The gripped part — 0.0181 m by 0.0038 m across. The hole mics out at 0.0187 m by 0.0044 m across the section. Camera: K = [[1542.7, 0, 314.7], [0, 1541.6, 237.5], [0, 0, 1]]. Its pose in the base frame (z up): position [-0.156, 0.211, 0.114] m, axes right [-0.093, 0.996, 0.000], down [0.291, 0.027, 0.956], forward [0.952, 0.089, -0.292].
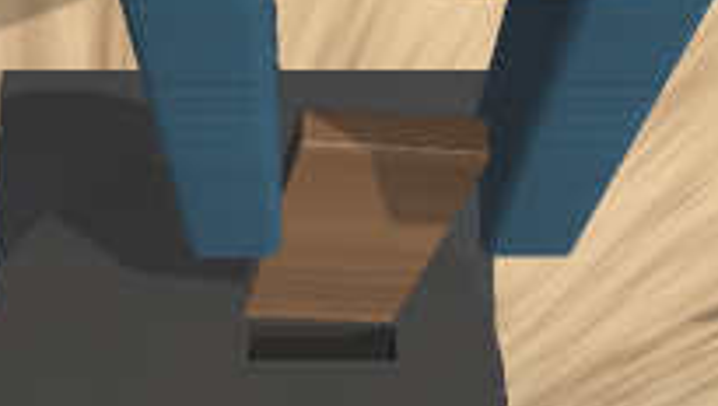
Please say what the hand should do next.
Swing the gripped part's back end 8.8° to the left and 5.5° toward the bottom of the picture, pivoting on its tip. Shift the gripped part 0.6 mm to the right and 2.4 mm toward the bottom of the picture. Then slide it straight in.
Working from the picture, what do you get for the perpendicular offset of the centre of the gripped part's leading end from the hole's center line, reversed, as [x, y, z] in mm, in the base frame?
[-0.1, 0.6, 2.4]
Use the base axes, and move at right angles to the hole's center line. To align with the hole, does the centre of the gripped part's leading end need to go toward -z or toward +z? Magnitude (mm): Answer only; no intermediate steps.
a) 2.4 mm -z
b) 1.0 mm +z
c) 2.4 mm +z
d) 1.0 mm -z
c
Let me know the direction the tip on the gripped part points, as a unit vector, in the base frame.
[0.99, -0.06, 0.10]
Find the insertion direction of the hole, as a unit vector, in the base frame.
[1.00, 0.09, 0.00]
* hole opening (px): (322, 342)
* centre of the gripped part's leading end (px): (317, 305)
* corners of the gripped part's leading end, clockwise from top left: (243, 286), (390, 293), (391, 323), (243, 316)
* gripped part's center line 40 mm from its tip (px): (380, 166)
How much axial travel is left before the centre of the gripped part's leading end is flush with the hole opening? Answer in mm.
Unclear when looking along the axis: about 0 to 16 mm. A side view would help.
